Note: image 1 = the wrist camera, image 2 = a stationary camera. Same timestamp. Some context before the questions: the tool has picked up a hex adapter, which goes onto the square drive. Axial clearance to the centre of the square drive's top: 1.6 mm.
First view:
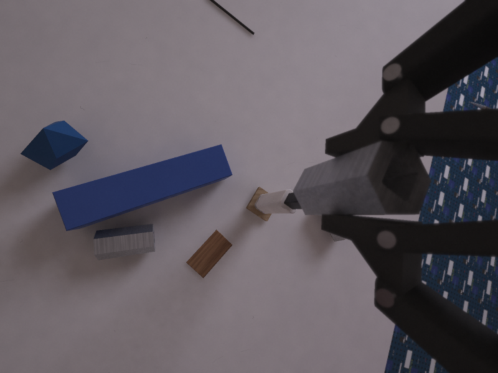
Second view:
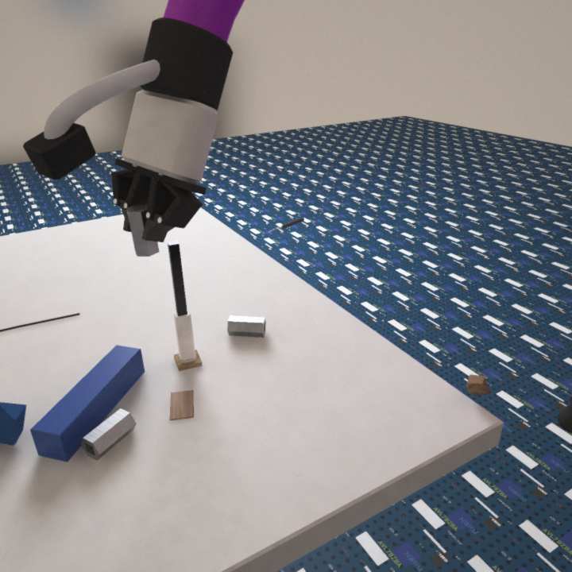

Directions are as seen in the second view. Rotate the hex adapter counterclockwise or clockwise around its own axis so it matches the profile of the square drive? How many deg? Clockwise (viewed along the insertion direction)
clockwise, 1°
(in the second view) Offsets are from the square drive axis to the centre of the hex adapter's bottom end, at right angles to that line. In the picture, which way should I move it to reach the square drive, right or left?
right
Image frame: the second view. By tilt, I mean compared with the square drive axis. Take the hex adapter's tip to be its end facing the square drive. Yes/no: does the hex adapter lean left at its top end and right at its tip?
yes
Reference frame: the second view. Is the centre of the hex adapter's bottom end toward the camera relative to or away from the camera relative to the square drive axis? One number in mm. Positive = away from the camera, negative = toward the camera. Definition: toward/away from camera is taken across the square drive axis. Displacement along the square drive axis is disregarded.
-19.3
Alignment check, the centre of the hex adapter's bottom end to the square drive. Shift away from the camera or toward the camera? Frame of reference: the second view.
away
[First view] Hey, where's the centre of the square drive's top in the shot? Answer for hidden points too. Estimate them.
(369, 193)
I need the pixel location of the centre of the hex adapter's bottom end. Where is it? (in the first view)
(316, 192)
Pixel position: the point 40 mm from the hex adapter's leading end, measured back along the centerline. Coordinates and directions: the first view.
(398, 178)
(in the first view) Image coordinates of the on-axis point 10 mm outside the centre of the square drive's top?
(387, 191)
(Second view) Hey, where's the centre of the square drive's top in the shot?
(173, 242)
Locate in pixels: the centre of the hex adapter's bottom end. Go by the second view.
(147, 251)
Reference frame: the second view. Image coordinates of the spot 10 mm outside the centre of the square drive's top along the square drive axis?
(171, 232)
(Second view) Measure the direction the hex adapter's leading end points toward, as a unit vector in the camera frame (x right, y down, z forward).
[0.04, 0.88, 0.47]
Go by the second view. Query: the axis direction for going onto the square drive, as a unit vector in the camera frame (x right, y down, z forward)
[0.01, 0.89, 0.46]
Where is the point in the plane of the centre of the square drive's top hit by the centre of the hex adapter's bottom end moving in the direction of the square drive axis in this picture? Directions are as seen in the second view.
(147, 253)
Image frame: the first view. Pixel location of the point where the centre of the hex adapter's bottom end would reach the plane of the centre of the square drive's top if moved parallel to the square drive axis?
(313, 192)
